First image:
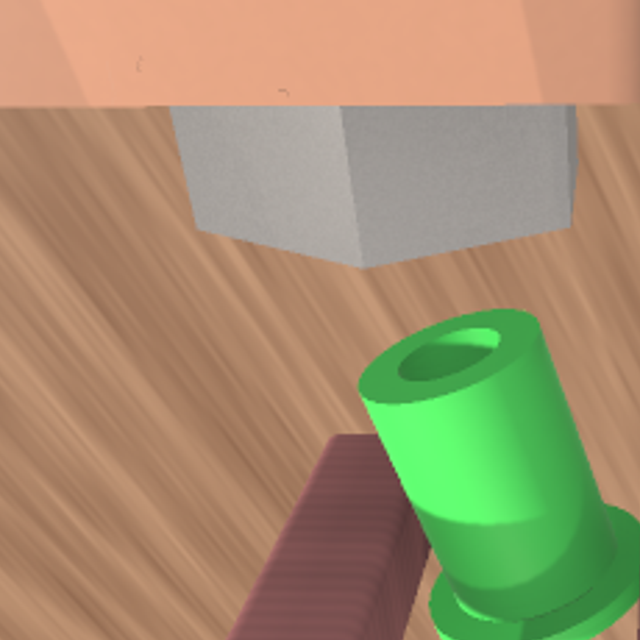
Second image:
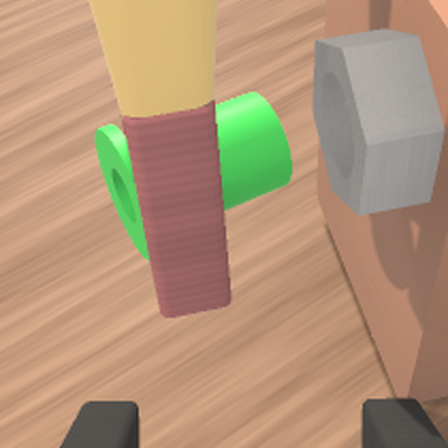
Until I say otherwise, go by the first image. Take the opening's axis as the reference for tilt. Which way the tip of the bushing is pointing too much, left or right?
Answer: It points too much to the left.

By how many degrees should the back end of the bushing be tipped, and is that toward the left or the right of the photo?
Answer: 15°, toward the left.

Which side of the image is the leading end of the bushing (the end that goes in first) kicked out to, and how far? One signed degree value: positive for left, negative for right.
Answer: 15°

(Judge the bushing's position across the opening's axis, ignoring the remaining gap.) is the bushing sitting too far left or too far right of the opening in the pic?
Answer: too far right

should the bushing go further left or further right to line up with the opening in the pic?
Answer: further left

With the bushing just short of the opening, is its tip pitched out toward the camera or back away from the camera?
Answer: Back away from the camera

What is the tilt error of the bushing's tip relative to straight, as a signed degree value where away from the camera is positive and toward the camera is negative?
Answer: +4°

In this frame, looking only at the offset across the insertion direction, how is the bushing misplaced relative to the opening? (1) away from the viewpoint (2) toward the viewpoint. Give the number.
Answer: 2

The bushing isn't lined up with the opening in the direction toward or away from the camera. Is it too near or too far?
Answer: Too near
